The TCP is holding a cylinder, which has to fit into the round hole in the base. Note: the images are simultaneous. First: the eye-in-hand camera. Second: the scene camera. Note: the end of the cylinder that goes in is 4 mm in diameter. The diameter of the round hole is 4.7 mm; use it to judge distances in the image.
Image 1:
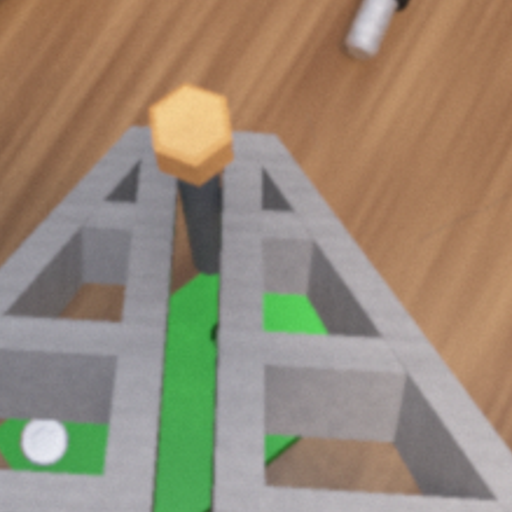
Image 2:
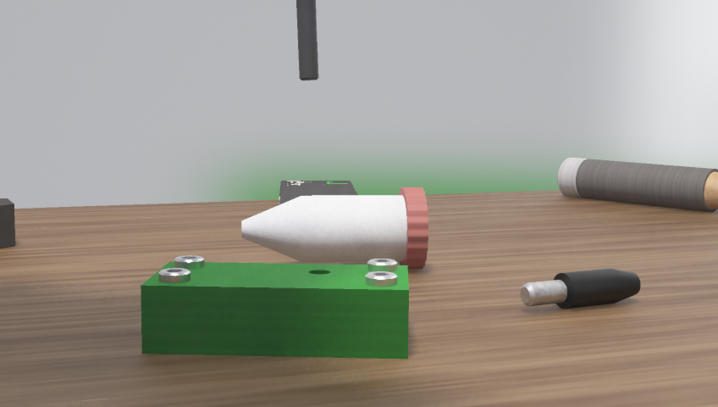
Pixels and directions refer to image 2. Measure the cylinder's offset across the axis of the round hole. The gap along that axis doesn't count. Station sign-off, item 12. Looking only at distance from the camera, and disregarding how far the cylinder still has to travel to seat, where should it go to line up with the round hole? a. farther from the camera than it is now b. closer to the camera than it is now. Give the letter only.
b

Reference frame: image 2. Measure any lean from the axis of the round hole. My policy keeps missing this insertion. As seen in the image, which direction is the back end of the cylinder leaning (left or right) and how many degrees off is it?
Left, 2.5 degrees

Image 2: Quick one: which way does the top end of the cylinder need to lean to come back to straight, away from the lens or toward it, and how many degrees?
Toward the lens, 2.8°

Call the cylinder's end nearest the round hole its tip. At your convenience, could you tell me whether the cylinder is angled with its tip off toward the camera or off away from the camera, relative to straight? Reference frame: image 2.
Toward

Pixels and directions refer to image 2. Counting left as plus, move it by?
-2.3 mm

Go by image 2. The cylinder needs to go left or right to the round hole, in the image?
Right
